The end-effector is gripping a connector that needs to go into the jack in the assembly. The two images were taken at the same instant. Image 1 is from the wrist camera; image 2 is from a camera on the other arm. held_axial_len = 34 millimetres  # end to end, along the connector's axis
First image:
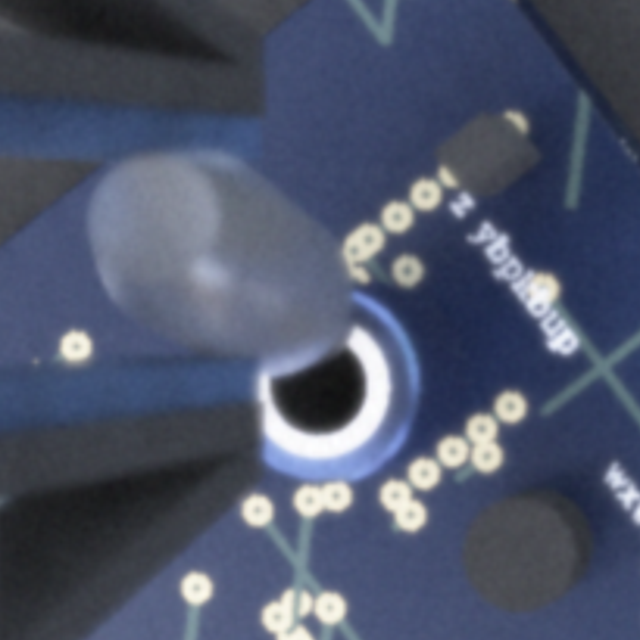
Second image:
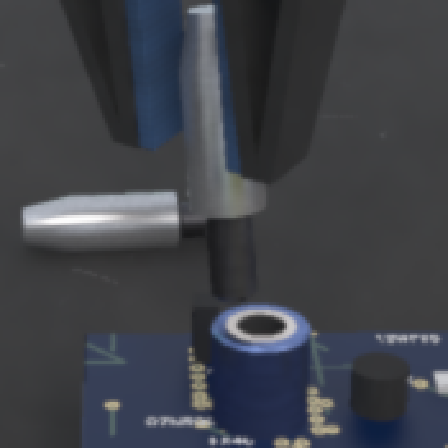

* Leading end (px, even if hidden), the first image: (310, 319)
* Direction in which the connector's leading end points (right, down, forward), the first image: [0.02, 0.16, 0.99]
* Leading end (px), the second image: (235, 297)
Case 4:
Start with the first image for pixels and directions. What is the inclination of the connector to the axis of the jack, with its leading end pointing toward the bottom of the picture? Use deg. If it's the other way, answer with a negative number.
8
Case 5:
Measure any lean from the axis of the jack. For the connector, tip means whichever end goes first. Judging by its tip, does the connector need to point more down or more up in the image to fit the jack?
up
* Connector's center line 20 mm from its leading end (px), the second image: (222, 132)
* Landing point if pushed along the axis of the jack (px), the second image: (234, 315)
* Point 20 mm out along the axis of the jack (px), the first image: (206, 407)
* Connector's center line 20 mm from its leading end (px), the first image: (228, 267)
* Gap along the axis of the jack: 2.4 mm
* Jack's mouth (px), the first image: (318, 385)
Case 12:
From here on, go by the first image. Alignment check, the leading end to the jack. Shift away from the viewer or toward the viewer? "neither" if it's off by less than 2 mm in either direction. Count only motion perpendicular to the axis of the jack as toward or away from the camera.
neither
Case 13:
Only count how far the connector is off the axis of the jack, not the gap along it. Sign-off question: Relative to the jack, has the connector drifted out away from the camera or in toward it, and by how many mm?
In toward the camera, 0.8 mm
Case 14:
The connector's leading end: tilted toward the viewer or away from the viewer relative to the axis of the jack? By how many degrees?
6° away
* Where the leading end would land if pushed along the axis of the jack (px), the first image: (322, 318)
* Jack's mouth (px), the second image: (261, 325)
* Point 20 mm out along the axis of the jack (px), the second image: (265, 167)
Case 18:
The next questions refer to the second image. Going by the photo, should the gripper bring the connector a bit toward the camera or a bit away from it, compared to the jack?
A bit toward the camera, 2.3 mm.
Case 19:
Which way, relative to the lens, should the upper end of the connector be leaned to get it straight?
Toward the lens
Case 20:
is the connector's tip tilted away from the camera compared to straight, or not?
no
